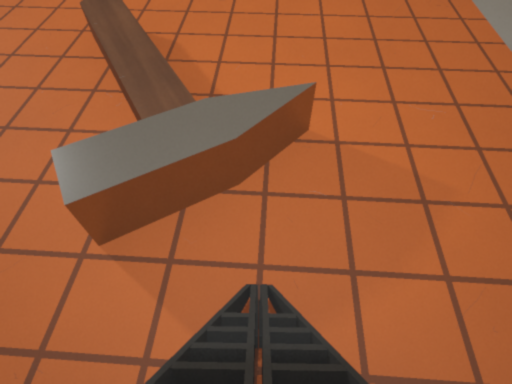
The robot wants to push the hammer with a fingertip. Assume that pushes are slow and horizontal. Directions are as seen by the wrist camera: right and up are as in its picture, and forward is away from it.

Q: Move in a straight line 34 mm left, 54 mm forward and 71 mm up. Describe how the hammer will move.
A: It slides, and turns counterclockwise by about 30° (seen from above).

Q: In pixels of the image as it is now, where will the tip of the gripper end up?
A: (186, 105)

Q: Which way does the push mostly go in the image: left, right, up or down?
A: up

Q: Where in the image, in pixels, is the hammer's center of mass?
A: (179, 147)

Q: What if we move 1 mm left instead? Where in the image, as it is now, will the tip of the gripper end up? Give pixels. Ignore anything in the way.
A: (256, 289)

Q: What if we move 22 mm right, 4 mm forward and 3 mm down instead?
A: (328, 293)
